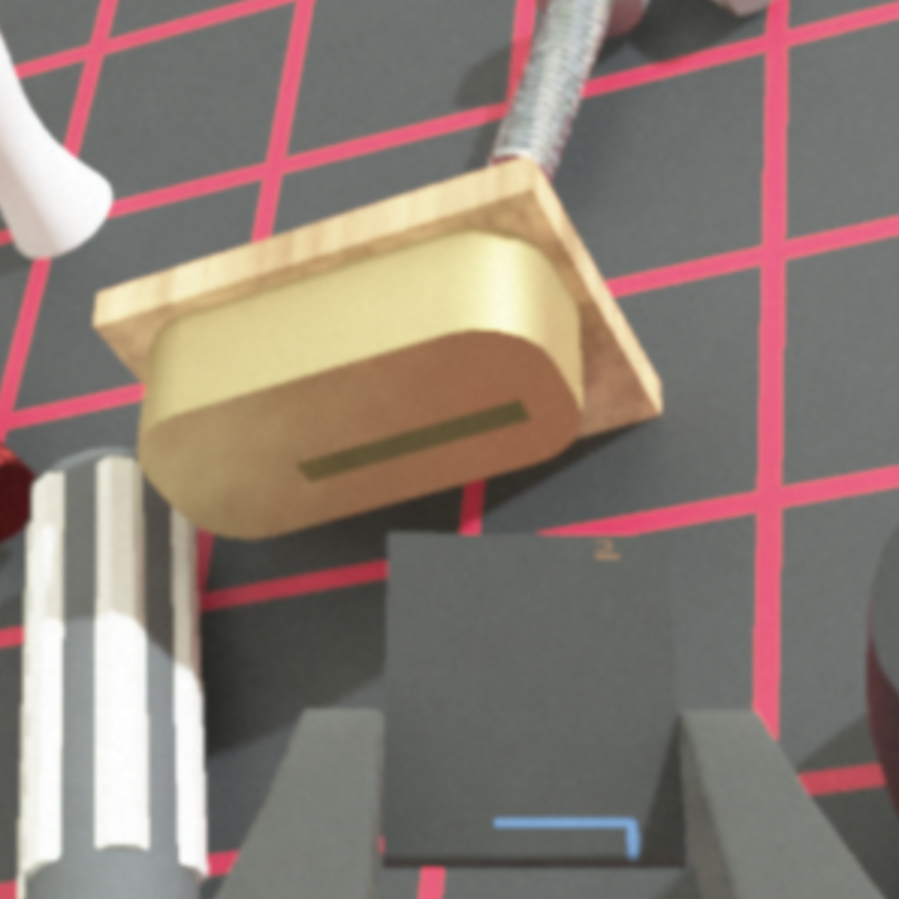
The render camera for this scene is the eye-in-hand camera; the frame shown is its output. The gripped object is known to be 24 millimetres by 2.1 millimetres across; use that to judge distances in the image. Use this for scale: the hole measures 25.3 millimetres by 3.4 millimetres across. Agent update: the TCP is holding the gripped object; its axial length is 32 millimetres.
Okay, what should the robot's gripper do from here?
Turn the gripped object 24° counterclockwise, as seen from its back end. Move the gripped object 10.8 mm left and 22.7 mm to the far side. Then push it straight in.

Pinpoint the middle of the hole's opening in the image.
[412, 442]

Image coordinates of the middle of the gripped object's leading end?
[527, 539]

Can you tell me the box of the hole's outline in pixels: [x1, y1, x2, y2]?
[294, 399, 532, 482]

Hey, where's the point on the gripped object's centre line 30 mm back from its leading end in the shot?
[533, 841]

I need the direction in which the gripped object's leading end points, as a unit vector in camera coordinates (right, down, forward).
[-0.03, -0.81, 0.59]

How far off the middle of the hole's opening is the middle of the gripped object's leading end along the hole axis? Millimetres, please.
30.0 mm

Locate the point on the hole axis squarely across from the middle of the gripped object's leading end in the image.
[408, 685]

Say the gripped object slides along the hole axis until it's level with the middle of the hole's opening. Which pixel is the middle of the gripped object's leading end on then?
[521, 287]
